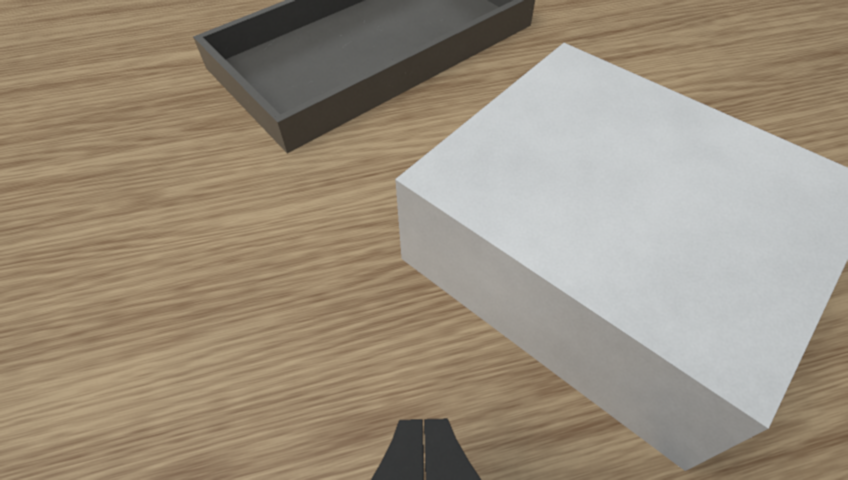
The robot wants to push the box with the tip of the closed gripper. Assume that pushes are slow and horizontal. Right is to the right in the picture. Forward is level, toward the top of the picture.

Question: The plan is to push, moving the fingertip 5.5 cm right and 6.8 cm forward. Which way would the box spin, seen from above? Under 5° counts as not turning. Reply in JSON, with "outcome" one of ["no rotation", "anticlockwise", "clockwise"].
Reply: {"outcome": "no rotation"}
